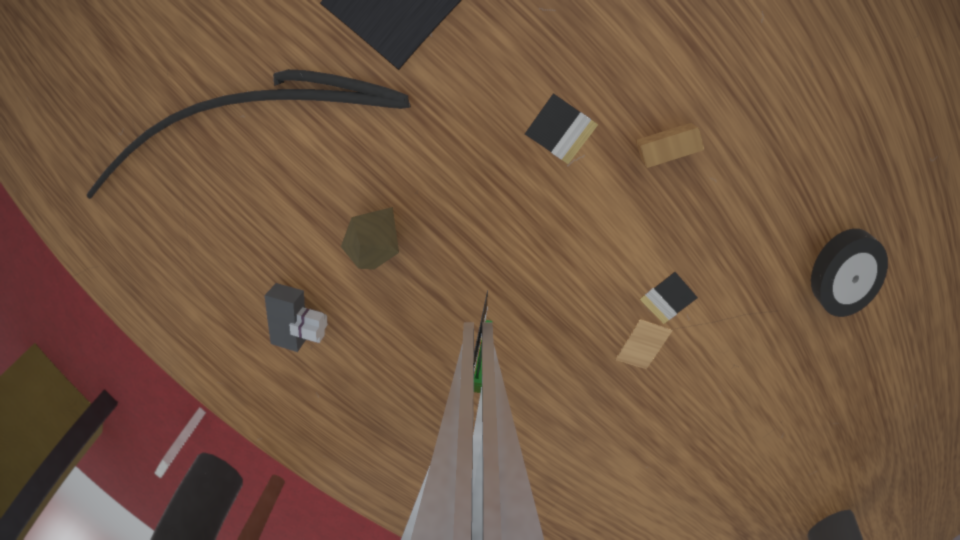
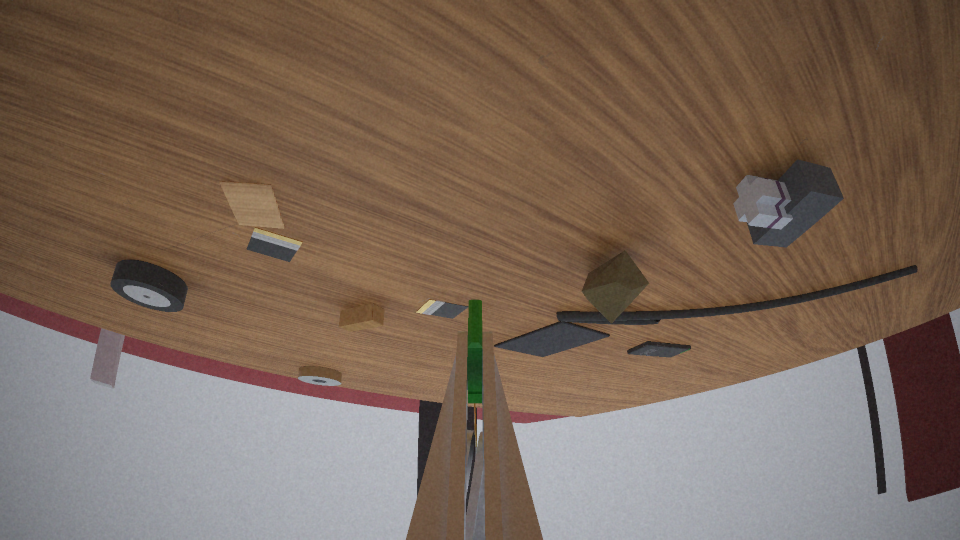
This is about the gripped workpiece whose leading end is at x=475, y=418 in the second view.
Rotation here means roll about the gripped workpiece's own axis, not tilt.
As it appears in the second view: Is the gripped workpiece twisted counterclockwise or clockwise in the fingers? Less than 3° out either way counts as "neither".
Counterclockwise
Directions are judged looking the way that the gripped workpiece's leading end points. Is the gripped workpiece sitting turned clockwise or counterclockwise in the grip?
Clockwise
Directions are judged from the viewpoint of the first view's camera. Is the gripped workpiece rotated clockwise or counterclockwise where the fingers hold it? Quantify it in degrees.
Clockwise, 11.4°
